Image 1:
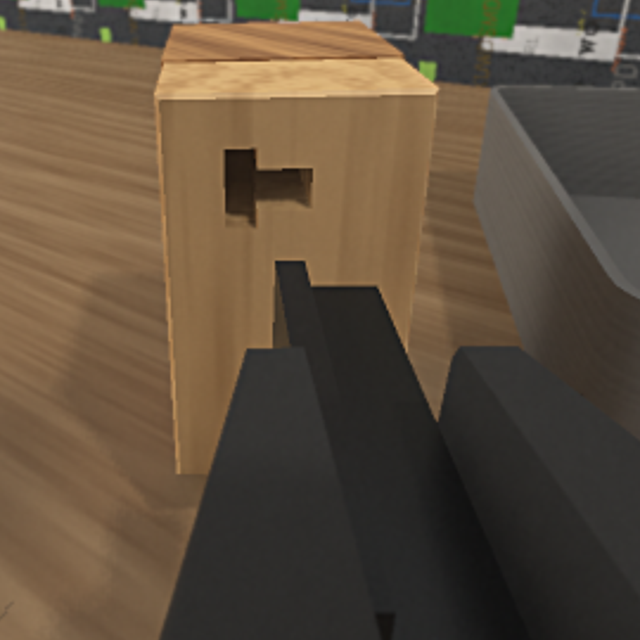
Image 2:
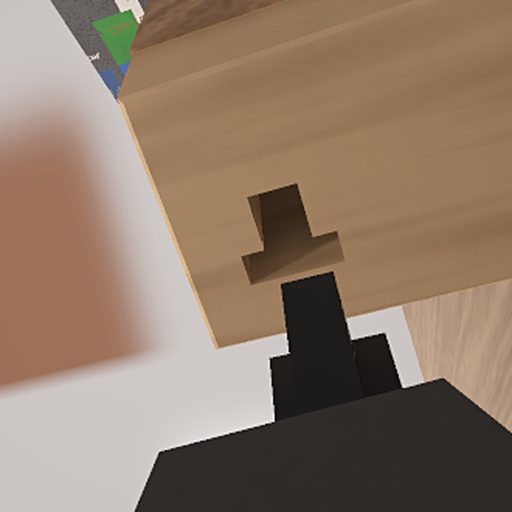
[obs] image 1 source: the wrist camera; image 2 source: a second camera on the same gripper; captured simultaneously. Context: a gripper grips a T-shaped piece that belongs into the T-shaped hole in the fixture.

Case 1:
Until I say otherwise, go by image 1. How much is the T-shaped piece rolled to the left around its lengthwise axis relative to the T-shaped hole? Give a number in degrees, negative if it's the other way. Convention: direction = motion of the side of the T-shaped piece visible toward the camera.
-1
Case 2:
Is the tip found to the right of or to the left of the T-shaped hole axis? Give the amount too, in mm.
Right, 3.2 mm
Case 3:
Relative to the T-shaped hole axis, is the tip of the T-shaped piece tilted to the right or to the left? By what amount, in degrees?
0 degrees
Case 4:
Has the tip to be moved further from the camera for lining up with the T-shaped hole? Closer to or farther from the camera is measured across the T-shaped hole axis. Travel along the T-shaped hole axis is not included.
No
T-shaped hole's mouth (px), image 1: [268, 189]
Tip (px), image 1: [324, 304]
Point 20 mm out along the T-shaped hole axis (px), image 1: [282, 261]
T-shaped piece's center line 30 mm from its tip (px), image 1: [398, 570]
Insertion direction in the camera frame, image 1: [0.00, -0.42, 0.91]
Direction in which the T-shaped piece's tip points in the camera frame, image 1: [0.00, -0.42, 0.91]
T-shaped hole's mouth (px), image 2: [284, 233]
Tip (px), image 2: [320, 325]
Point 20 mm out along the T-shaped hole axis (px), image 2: [299, 332]
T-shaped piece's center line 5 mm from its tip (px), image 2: [327, 361]
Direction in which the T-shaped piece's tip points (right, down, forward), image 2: [0.08, -0.51, 0.85]
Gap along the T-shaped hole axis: 25.1 mm
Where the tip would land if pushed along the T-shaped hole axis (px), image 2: [296, 199]
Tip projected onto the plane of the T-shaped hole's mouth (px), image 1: [296, 205]
